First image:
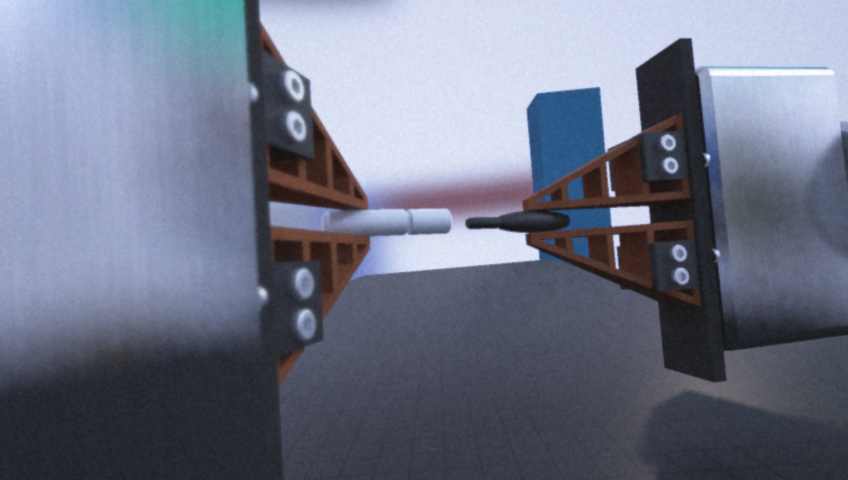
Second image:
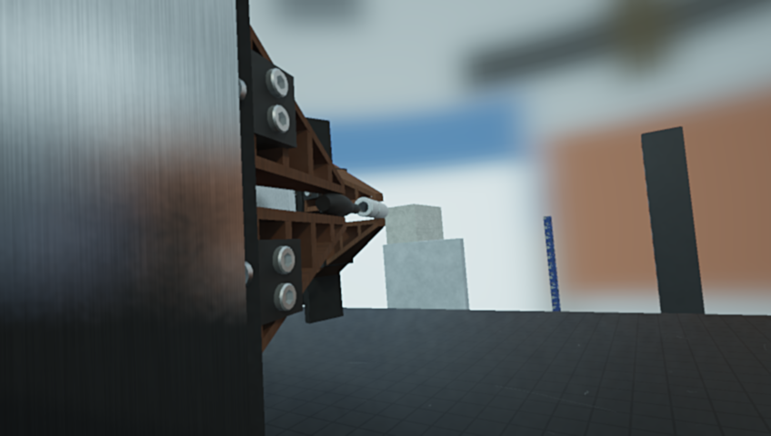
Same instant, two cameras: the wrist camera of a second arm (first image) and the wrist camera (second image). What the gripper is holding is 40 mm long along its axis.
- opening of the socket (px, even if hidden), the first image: x=447, y=221
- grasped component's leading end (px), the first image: x=467, y=223
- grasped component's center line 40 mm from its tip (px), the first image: x=565, y=220
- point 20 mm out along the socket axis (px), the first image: x=499, y=220
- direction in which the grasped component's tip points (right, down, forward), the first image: [-0.93, 0.05, -0.36]
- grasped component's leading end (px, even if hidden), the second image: x=356, y=209
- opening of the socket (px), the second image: x=363, y=207
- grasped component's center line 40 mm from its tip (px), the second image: x=323, y=203
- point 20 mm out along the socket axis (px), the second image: x=350, y=204
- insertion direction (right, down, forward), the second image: [0.18, 0.00, 0.98]
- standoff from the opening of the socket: 7 mm
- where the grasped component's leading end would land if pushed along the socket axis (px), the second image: x=360, y=209
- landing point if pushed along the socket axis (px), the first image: x=449, y=224
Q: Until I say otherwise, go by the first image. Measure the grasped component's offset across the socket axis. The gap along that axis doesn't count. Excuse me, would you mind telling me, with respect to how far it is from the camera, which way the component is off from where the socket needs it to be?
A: Too near the camera
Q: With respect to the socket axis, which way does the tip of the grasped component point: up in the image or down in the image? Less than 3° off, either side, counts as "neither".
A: neither
